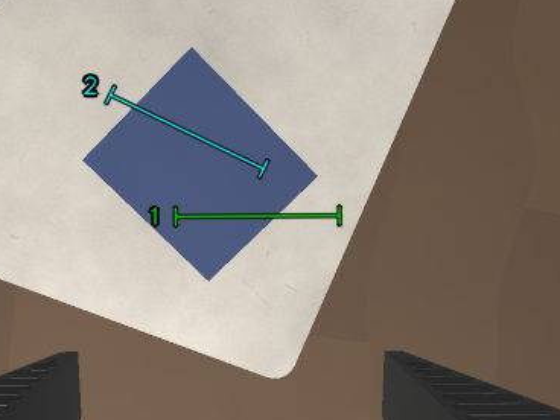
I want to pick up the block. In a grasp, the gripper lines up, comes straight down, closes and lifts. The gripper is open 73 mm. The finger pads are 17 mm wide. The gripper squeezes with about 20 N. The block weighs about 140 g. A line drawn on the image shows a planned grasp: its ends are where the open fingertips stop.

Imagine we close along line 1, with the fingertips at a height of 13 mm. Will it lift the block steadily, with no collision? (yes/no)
no
